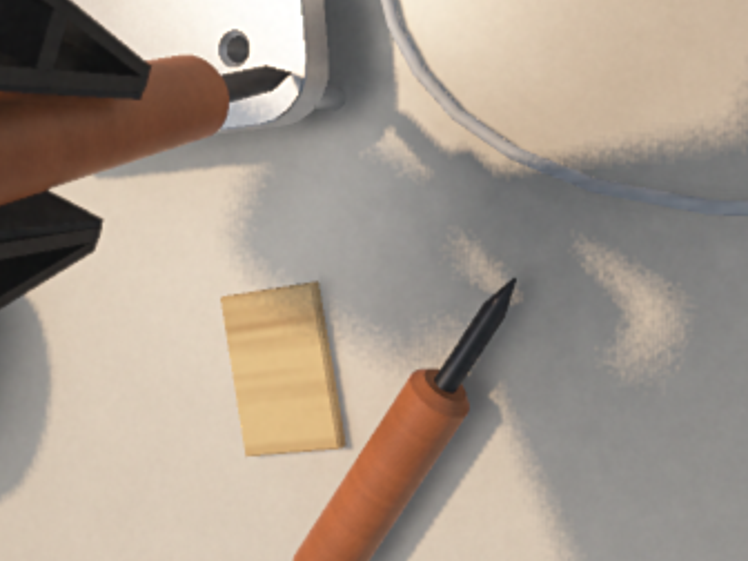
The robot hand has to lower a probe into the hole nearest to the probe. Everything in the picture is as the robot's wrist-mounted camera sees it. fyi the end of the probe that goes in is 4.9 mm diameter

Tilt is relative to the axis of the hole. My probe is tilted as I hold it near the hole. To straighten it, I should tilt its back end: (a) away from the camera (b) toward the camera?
a
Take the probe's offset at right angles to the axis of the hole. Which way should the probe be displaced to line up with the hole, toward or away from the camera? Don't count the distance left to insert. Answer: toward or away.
away
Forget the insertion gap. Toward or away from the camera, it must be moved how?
Away from the camera
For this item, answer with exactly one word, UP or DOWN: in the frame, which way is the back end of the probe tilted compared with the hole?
DOWN
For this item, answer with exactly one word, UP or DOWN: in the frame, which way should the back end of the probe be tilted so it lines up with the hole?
UP
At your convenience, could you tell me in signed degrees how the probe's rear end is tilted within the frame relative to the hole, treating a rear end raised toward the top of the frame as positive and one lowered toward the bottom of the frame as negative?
-12.0°
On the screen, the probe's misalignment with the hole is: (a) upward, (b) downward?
(b) downward
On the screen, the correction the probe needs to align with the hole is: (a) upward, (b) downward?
(a) upward
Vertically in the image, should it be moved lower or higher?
Higher
